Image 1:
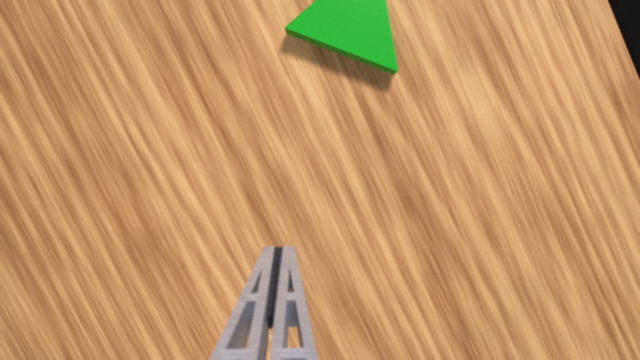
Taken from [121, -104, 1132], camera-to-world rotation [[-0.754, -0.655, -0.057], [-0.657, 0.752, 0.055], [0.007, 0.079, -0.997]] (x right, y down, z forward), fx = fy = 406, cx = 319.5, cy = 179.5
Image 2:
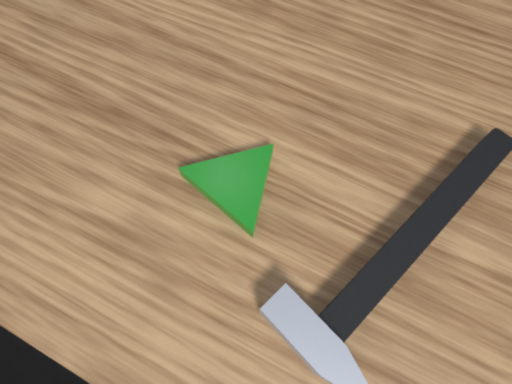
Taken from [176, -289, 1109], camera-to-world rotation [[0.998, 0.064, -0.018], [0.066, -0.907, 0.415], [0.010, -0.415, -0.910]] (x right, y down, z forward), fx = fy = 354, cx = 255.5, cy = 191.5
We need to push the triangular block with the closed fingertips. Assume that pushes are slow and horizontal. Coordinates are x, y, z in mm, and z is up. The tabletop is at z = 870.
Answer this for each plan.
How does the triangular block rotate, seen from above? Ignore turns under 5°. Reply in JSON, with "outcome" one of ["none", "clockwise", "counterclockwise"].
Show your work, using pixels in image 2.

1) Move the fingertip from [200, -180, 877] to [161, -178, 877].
Center of mass: [235, 183]
Path: [295, 190] to [241, 183]
The line of the push goes through the center of mass.
That leaves almost no lever to turn it.
Answer: {"outcome": "none"}
